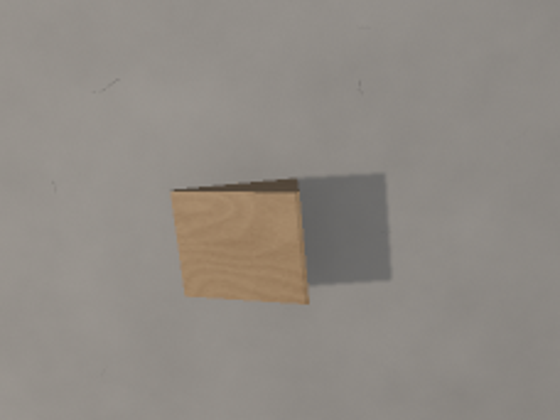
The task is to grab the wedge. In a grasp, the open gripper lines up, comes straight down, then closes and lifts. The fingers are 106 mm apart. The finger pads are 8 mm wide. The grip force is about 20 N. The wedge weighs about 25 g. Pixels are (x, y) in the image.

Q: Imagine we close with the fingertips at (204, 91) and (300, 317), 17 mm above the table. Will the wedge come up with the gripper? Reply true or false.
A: true
